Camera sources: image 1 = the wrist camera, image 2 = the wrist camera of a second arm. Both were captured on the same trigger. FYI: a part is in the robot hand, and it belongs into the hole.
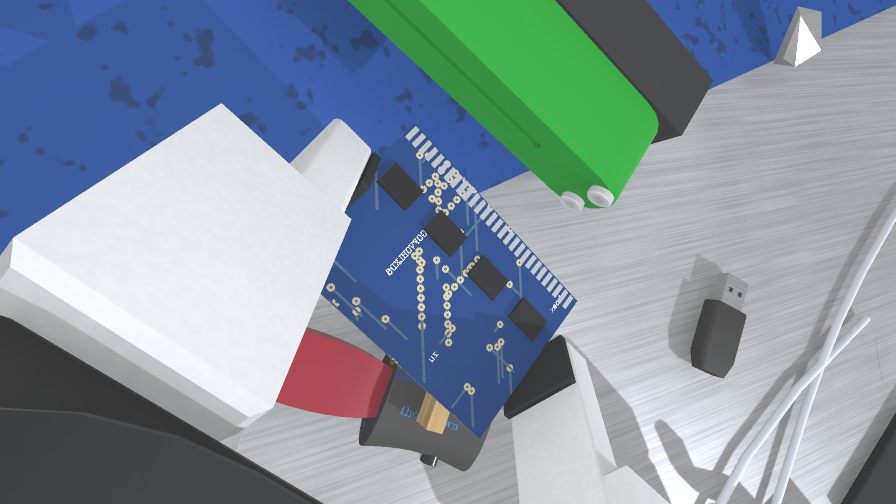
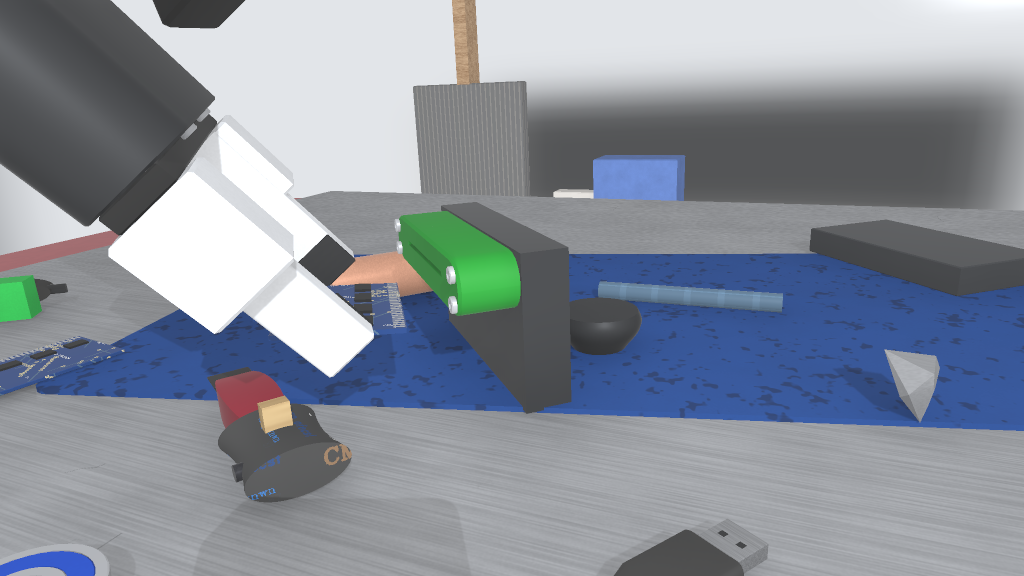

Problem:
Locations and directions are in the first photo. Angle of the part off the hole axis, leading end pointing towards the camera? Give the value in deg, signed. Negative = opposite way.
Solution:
-5
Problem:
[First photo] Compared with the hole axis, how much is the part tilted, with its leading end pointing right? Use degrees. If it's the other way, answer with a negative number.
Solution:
7
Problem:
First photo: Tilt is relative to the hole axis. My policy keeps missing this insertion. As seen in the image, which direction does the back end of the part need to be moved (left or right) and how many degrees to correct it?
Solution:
Right, 7 degrees
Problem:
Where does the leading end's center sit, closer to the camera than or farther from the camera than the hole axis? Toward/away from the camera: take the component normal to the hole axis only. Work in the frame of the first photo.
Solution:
Farther
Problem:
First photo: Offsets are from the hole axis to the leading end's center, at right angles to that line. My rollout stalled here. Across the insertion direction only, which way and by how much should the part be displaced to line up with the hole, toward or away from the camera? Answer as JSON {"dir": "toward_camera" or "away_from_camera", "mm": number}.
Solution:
{"dir": "toward_camera", "mm": 14.8}
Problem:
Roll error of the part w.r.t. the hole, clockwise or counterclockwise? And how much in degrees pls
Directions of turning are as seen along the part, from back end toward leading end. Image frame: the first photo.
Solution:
Counterclockwise, 1°
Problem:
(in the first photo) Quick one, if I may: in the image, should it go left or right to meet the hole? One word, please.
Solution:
left
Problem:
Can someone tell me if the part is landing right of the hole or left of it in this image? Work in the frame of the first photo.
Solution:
It's landing right of it.
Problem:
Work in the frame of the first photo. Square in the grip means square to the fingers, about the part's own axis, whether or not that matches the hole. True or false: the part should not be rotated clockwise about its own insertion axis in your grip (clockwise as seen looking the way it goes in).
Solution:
False
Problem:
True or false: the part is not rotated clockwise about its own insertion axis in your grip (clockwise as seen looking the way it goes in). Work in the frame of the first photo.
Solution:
True
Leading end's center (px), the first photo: [499, 217]
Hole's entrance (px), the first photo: [441, 54]
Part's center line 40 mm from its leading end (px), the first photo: [385, 352]
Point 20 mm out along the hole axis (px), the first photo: [385, 126]
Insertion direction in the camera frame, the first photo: [0.55, -0.80, 0.24]
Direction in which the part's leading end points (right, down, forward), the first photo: [0.62, -0.71, 0.33]
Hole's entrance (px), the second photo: [423, 256]
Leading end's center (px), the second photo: [401, 304]
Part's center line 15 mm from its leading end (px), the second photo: [357, 307]
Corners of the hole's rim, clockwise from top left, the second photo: [408, 240], [440, 271], [441, 276], [408, 244]
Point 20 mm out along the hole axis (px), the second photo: [371, 263]
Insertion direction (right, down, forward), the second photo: [0.94, -0.14, 0.31]
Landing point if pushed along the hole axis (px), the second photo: [445, 298]
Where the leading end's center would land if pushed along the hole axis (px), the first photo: [533, 166]
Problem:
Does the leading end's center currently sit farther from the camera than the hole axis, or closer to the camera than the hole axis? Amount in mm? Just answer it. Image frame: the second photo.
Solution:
Closer, 29.8 mm
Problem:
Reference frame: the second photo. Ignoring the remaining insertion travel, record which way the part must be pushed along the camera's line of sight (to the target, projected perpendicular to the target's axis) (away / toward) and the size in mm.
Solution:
Away, 29.8 mm
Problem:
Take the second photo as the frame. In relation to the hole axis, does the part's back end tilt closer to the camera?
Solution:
No
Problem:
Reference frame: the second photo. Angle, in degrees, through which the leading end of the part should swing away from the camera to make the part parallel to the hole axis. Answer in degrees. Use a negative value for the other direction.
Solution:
6
